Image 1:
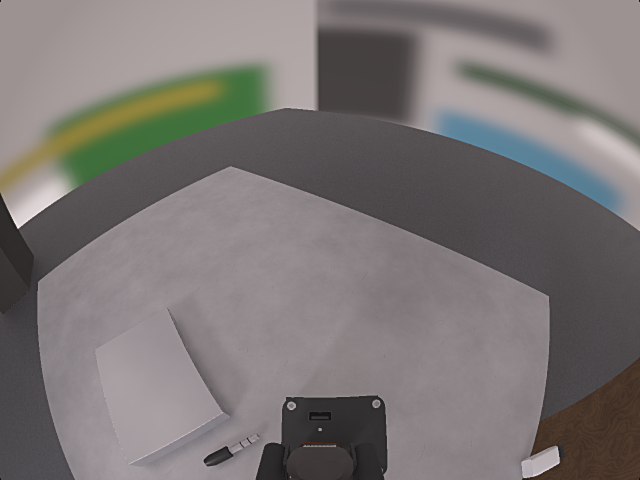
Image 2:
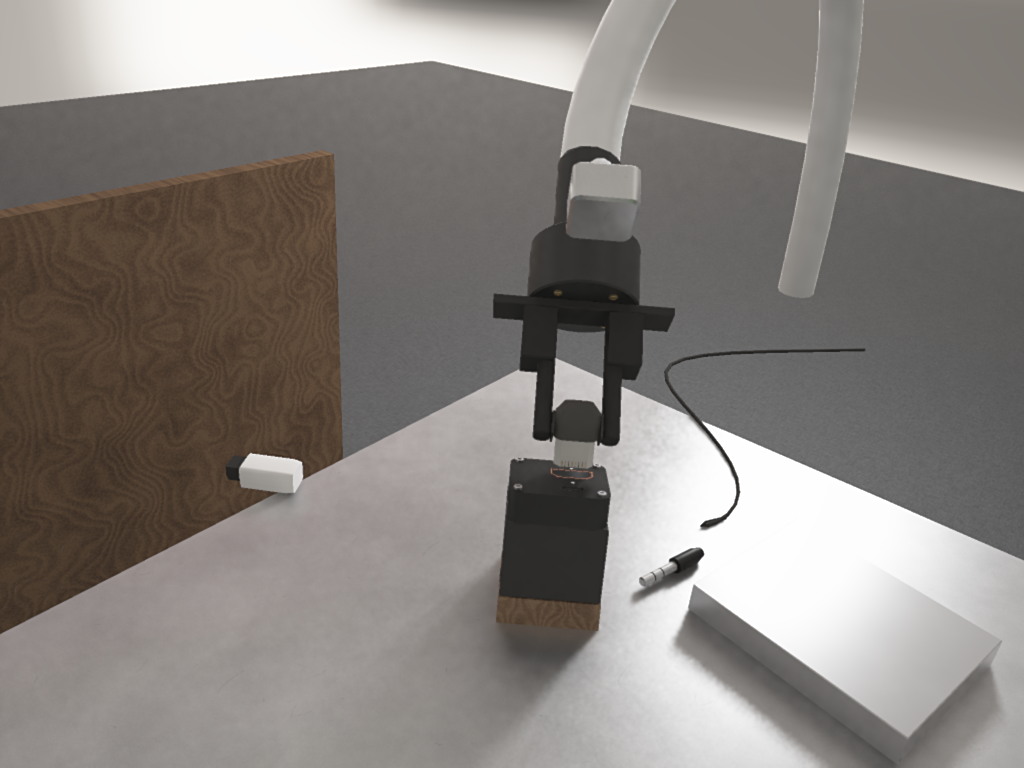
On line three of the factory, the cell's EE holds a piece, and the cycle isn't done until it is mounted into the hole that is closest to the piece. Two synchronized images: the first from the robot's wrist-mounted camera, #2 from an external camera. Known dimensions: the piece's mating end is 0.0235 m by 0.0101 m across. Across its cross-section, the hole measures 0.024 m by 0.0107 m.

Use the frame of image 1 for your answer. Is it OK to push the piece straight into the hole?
Yes. It's lined up and straight, so push it straight in.
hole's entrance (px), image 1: (320, 451)
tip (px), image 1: (319, 453)
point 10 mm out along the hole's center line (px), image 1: (320, 454)
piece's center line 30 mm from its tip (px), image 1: (319, 465)
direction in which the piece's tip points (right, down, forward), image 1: [0.00, 0.62, 0.78]
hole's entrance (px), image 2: (571, 474)
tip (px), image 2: (572, 464)
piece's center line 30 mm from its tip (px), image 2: (577, 417)
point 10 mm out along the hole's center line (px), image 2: (573, 458)
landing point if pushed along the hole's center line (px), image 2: (571, 474)
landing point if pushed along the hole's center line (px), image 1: (320, 451)
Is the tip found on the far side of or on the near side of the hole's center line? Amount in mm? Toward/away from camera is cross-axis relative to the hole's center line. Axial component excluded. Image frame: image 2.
far side, 0.3 mm
